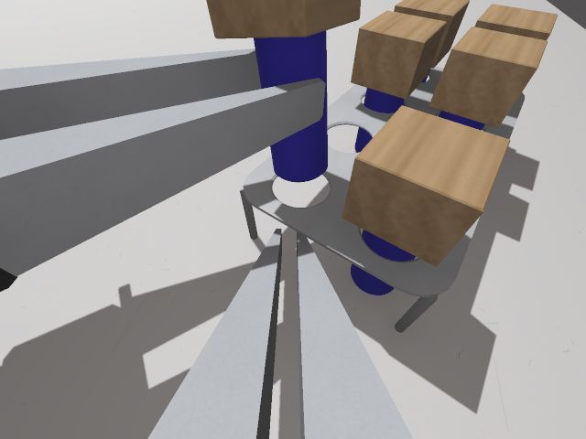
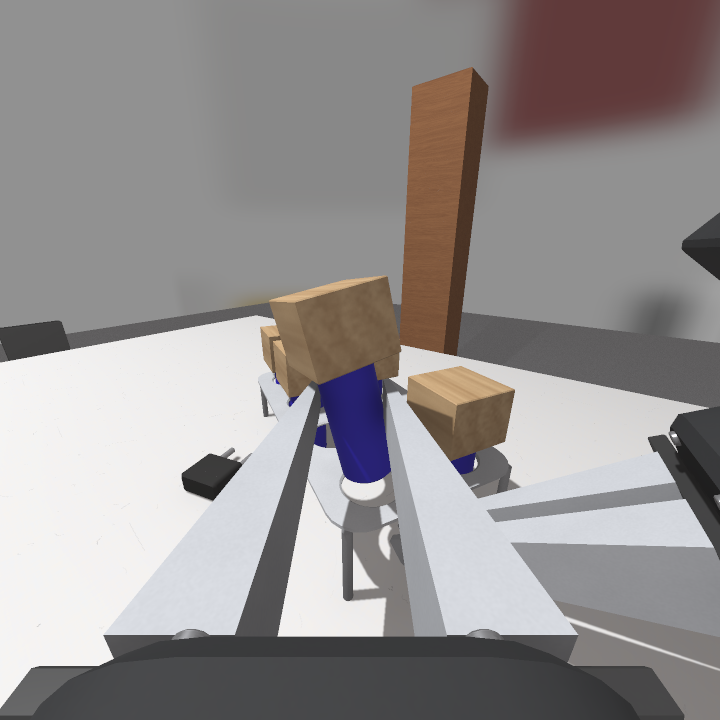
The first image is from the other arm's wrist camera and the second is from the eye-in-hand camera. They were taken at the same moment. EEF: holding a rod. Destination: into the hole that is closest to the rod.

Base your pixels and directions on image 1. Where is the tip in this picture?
[300, 169]

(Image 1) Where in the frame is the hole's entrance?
[301, 184]

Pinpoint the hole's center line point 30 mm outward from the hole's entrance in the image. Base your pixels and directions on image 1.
[302, 136]

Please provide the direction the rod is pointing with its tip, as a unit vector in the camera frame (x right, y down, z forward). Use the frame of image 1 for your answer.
[0.09, 0.76, 0.64]

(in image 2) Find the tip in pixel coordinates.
[369, 467]

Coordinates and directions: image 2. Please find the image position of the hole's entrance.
[371, 482]

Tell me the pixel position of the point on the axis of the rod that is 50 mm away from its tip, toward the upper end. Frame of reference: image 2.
[346, 377]

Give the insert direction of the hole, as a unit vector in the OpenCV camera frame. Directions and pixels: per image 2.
[0.00, 0.93, 0.36]

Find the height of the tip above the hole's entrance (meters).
0.0093 m

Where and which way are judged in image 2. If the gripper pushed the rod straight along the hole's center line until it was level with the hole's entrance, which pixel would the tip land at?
[369, 482]

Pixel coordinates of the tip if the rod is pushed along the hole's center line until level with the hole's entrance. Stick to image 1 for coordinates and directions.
[300, 183]

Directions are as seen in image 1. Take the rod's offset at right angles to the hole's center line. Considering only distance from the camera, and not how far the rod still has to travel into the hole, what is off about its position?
It is too far from the camera

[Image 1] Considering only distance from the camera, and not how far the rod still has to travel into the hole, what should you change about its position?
Move it closer to the camera

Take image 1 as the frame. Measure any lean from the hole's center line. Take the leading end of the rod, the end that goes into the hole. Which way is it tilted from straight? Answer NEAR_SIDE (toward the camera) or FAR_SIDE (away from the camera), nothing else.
NEAR_SIDE

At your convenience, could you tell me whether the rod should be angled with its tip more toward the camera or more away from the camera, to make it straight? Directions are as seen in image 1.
Away

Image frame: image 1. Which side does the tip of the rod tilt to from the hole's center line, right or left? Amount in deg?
right, 5.3 degrees

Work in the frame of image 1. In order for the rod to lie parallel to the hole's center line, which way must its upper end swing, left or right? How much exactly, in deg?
right, 5.3 degrees

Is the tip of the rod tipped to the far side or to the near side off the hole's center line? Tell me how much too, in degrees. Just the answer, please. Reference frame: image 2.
near side, 0.6 degrees
